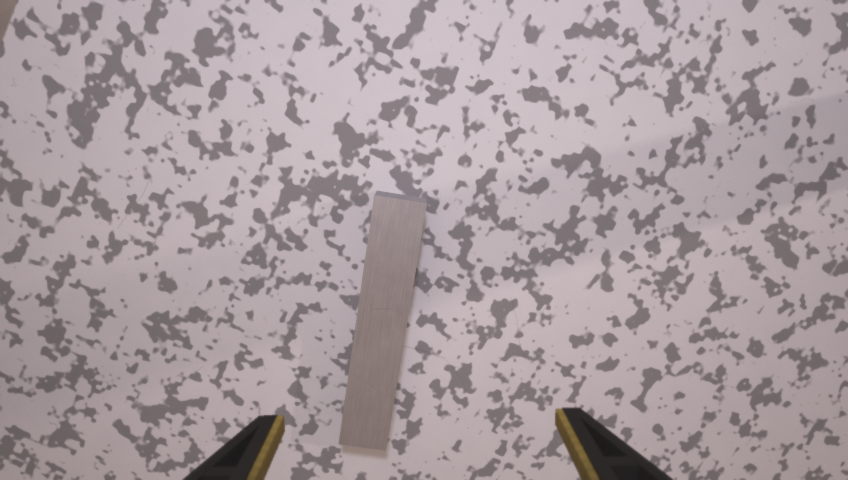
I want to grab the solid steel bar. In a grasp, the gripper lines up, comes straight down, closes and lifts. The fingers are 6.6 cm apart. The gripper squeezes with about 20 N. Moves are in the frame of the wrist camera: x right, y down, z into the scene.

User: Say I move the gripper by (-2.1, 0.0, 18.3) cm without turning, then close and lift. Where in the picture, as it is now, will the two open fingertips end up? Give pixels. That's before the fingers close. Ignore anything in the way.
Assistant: (331, 314) and (441, 312)

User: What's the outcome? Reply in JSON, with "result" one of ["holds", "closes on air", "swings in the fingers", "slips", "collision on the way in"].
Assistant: {"result": "holds"}

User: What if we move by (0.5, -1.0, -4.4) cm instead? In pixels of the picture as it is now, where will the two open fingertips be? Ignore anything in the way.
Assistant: (240, 455) and (654, 445)

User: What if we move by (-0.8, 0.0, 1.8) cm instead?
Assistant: (272, 399) and (508, 393)

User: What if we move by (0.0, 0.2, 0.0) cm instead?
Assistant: (284, 429) and (554, 422)

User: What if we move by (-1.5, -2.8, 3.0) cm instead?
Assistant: (263, 293) and (481, 289)
